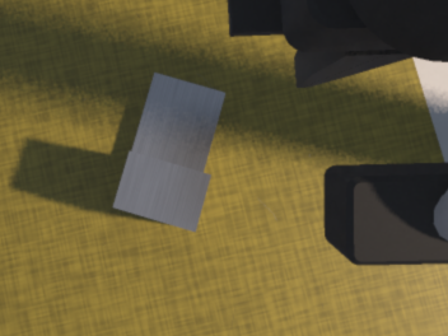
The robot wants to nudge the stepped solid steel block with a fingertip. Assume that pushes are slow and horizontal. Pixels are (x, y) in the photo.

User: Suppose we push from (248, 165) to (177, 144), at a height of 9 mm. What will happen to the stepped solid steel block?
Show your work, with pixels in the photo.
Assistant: In the photo, it goes mostly left.
The center of mass is at (164, 174).
The push's line passes above the center of mass.
Pushing left, above the center of mass, turns it counterclockwise.
Answer: It slides, and turns counterclockwise by about 30° (seen from above).
